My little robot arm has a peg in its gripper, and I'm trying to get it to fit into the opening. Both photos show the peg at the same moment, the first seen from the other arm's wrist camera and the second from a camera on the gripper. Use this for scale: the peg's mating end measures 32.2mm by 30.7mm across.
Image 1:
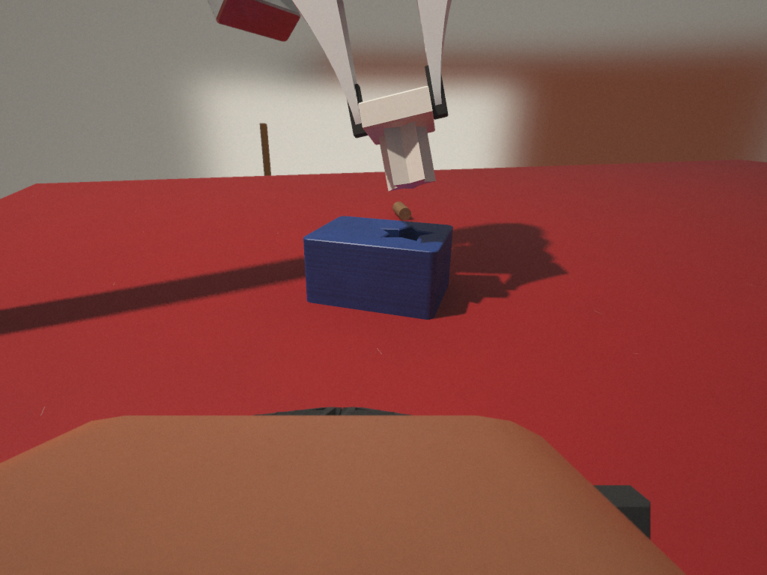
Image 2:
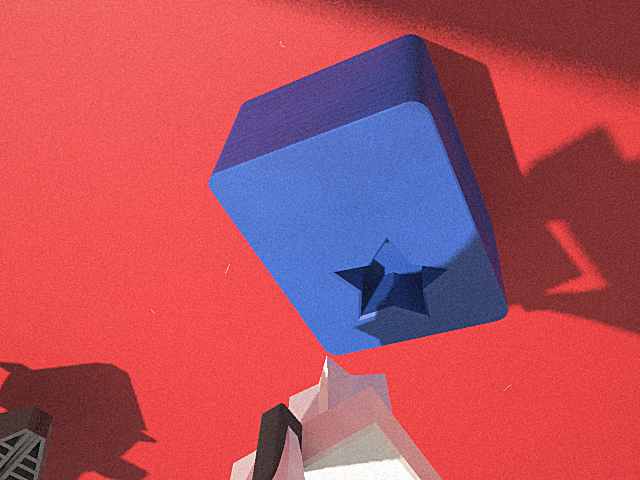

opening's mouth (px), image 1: x=405, y=232
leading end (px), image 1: x=411, y=185
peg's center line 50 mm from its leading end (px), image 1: x=397, y=108
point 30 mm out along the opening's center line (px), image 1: x=406, y=191
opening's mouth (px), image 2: x=391, y=285
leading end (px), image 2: x=341, y=398
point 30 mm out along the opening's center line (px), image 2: x=389, y=352
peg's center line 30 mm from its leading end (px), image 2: x=344, y=463
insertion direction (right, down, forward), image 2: [0.11, -0.65, 0.75]
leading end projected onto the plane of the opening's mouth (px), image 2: x=349, y=312
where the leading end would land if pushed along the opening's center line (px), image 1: x=409, y=240
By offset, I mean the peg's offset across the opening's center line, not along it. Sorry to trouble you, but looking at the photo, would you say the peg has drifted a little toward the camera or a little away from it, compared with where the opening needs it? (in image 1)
toward
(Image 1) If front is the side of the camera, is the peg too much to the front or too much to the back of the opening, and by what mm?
Too much to the front, 21.3 mm.
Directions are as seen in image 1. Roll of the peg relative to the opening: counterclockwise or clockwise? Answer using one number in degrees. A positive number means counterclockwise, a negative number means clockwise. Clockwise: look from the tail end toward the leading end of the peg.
9
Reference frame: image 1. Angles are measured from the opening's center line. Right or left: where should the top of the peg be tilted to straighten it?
right
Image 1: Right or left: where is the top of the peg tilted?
left
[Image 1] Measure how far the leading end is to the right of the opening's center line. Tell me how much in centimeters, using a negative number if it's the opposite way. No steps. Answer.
0.30
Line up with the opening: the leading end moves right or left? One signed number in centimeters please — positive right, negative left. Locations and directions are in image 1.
-0.30
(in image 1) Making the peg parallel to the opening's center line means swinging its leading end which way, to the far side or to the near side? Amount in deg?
far side, 18°
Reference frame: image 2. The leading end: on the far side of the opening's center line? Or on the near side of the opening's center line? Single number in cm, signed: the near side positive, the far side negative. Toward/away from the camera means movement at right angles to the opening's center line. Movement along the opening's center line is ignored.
-1.55
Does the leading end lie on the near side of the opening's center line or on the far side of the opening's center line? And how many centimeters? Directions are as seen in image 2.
far side, 1.55 cm
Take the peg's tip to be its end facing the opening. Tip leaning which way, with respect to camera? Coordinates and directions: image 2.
Away from the camera.
